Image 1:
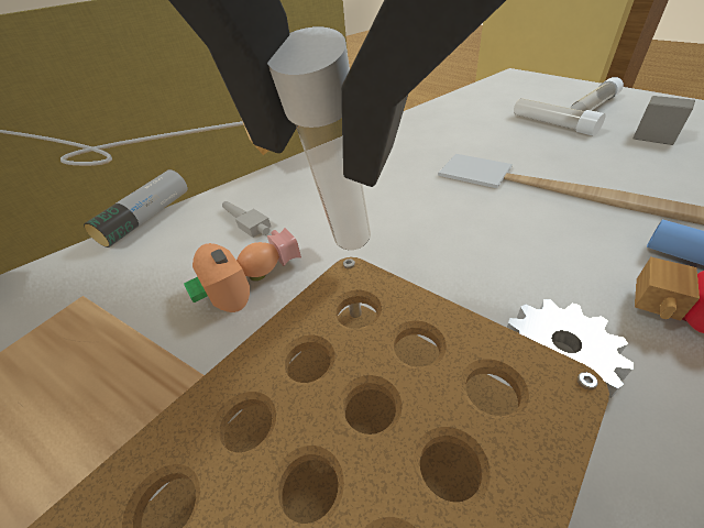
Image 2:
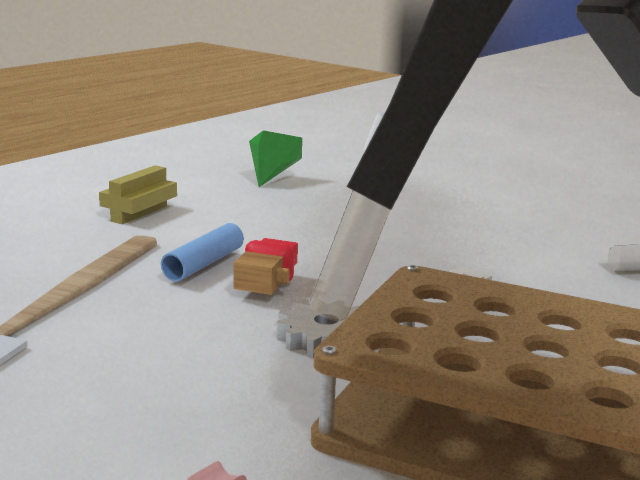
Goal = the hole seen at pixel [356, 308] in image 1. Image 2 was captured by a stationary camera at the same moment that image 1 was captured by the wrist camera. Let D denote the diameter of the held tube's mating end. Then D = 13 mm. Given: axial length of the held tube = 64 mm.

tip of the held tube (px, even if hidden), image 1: (352, 235)
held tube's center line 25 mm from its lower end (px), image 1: (340, 187)
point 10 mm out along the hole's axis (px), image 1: (353, 287)
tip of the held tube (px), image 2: (327, 311)
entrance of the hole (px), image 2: (390, 343)
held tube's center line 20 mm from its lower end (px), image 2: (349, 255)
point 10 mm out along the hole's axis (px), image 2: (392, 315)
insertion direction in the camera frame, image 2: [-0.04, 0.94, 0.35]
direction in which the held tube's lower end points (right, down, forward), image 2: [-0.34, 0.89, 0.30]
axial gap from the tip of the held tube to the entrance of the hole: 13 mm
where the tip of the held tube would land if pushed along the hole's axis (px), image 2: (325, 348)
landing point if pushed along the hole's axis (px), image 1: (355, 263)
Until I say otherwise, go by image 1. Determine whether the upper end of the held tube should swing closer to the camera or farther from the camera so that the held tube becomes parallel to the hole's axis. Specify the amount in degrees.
17 degrees farther
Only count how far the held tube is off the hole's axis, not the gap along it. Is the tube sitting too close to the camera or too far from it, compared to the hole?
Too far
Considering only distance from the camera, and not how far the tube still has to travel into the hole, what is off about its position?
It is too far from the camera
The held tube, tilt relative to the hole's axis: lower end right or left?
right
